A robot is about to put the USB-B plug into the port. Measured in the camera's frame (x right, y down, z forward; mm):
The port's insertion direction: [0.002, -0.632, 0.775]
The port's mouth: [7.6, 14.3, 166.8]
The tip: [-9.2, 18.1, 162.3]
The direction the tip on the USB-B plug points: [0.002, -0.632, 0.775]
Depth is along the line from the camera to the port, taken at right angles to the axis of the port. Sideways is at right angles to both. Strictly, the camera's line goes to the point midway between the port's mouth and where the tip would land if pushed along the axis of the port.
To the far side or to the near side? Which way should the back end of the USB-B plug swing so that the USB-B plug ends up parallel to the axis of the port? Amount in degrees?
0.0°
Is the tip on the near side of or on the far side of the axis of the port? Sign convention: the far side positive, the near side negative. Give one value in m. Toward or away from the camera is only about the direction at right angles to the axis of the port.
+0.0003
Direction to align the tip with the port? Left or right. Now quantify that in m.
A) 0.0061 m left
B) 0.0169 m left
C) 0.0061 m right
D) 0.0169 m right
D
